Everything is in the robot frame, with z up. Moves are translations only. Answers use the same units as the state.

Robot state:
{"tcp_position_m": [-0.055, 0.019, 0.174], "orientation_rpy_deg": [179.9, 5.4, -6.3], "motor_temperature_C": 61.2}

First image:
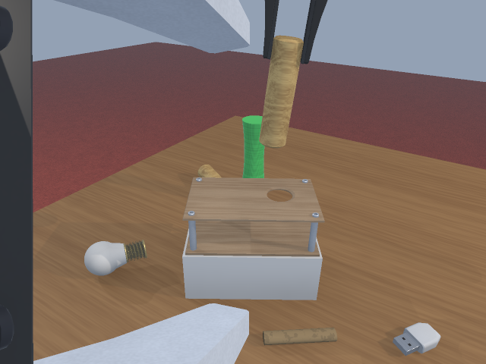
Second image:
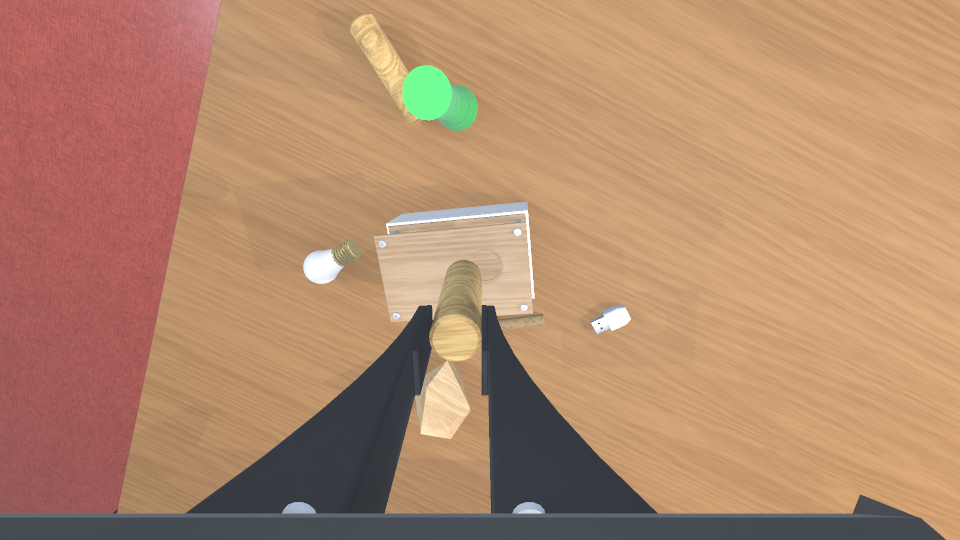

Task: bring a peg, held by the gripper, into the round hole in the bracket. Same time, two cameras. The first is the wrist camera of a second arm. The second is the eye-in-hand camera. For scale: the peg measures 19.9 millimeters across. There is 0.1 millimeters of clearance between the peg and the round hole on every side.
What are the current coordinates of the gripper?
[-0.055, 0.019, 0.174]
